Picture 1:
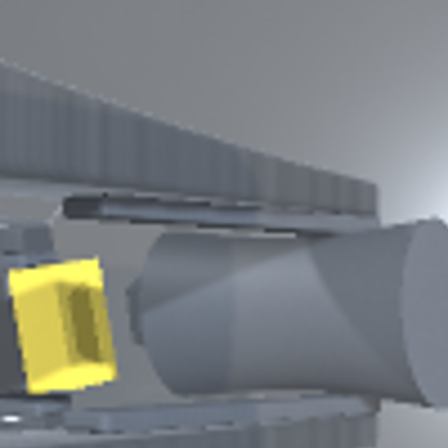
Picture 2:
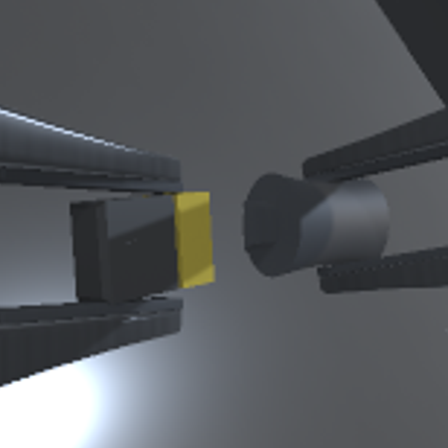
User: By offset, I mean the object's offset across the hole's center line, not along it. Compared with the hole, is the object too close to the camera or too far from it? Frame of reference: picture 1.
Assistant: Too close
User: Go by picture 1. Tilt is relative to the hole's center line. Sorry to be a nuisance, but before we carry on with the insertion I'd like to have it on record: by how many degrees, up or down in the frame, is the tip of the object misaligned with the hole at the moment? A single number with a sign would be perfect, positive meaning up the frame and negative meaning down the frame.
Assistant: +4.0°
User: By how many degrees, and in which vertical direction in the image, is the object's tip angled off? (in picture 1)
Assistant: 4.0° up
